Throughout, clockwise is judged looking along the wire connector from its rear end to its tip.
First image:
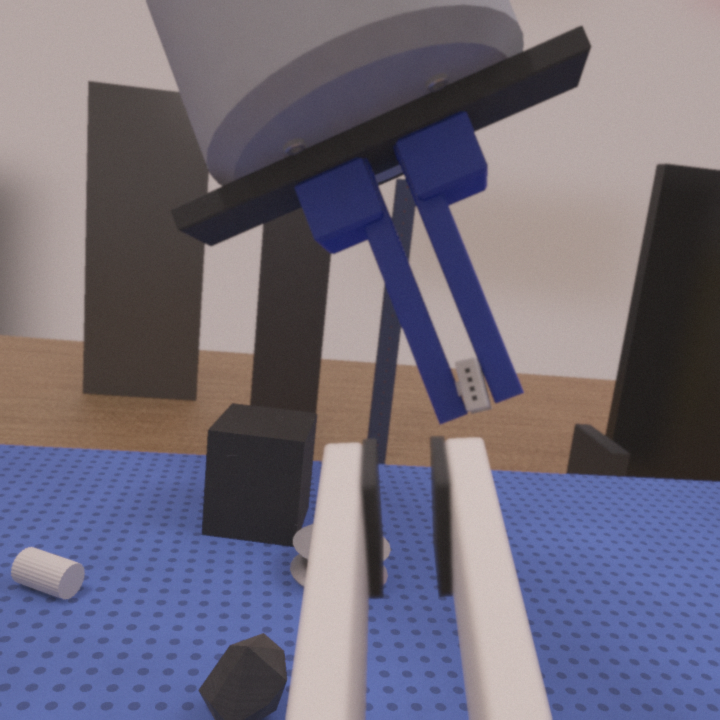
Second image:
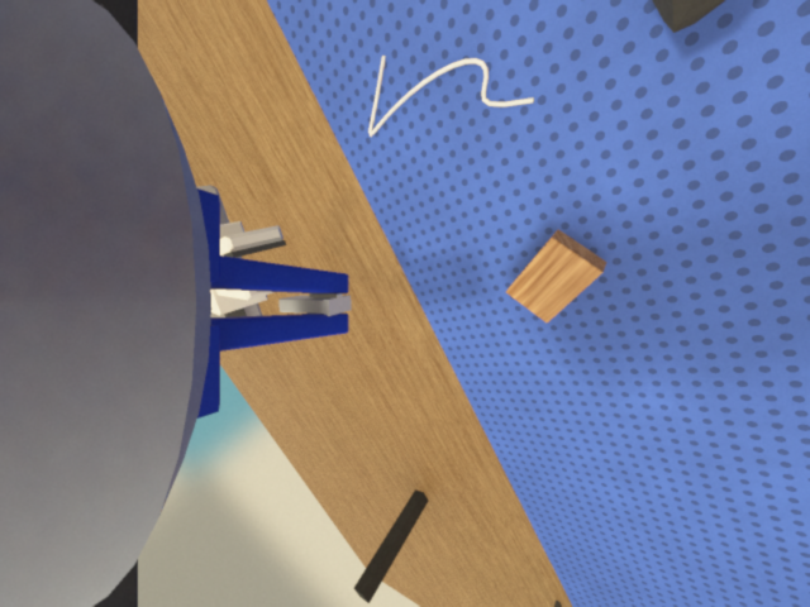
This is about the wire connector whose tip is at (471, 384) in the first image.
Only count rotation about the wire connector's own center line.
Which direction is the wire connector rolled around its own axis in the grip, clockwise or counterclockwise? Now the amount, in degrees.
7° counterclockwise

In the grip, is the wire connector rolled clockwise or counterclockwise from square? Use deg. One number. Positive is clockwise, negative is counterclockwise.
-7
